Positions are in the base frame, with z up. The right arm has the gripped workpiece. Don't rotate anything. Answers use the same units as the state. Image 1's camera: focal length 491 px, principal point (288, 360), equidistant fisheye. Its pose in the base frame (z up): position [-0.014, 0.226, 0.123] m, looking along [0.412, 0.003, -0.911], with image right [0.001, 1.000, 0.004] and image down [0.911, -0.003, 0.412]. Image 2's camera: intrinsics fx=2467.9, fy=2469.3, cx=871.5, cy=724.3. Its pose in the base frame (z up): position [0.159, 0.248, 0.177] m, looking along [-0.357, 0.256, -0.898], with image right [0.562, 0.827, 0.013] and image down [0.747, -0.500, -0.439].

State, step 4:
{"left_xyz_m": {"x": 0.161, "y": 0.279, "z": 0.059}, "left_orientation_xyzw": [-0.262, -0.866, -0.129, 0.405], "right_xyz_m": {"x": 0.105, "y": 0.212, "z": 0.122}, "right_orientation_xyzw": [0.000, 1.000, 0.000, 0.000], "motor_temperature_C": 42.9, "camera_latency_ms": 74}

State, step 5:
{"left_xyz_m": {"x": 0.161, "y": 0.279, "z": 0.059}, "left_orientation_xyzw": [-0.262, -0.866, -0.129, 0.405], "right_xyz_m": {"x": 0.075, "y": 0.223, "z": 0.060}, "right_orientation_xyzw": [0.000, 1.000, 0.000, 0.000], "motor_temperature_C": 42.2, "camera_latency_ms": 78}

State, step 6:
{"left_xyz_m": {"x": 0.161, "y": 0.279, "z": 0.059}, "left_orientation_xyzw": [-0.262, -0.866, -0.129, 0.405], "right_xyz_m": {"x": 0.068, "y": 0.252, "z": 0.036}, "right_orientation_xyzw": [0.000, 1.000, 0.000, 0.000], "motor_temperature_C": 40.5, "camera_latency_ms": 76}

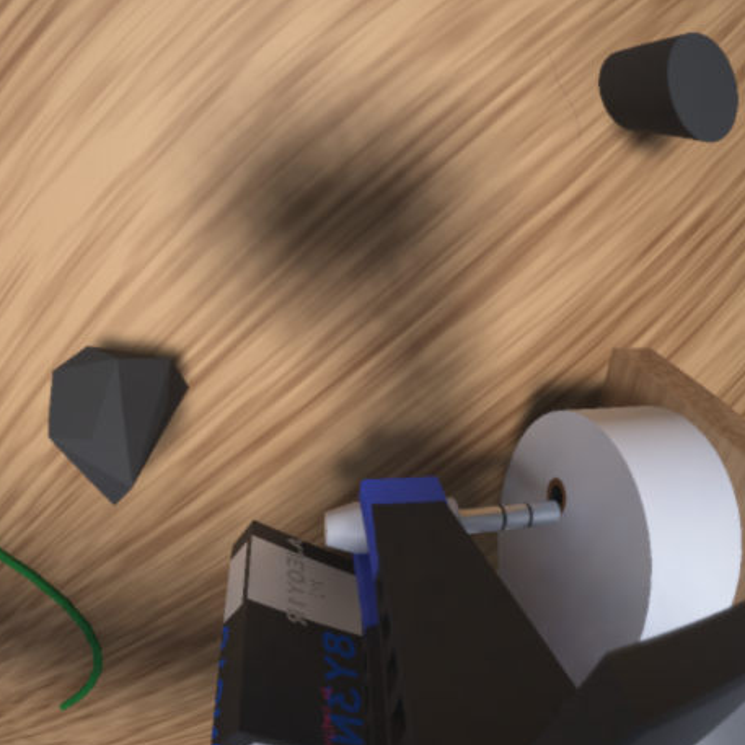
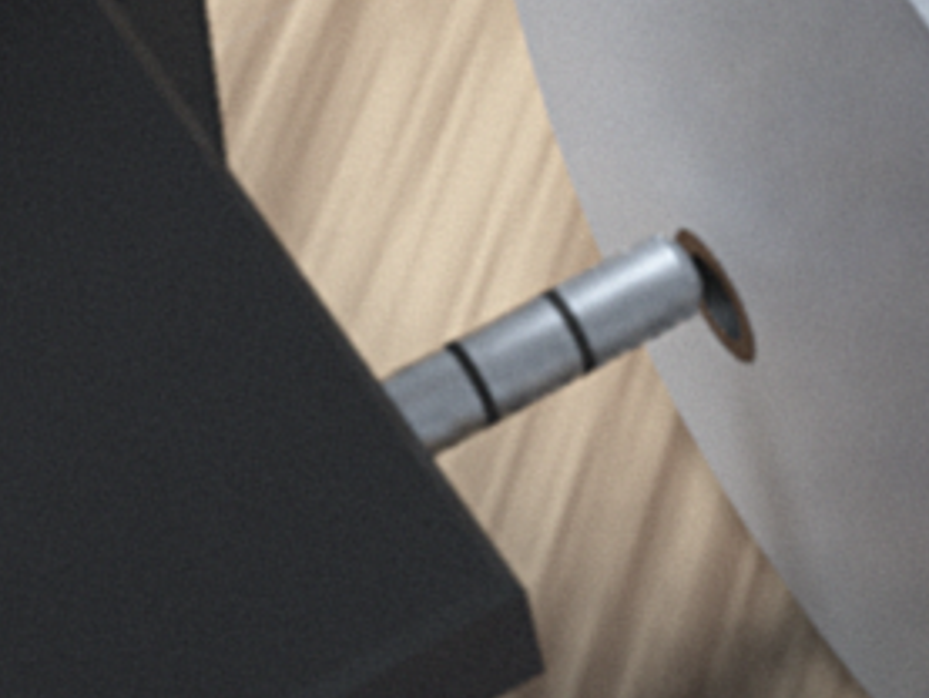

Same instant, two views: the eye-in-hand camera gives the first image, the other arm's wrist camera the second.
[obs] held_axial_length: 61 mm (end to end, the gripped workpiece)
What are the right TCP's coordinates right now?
{"x": 0.068, "y": 0.252, "z": 0.036}
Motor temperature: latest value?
40.5 C
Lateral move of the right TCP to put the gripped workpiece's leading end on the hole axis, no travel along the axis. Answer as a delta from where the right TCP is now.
{"x": 0.000, "y": 0.000, "z": -0.005}
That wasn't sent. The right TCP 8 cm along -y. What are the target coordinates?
{"x": 0.068, "y": 0.172, "z": 0.036}
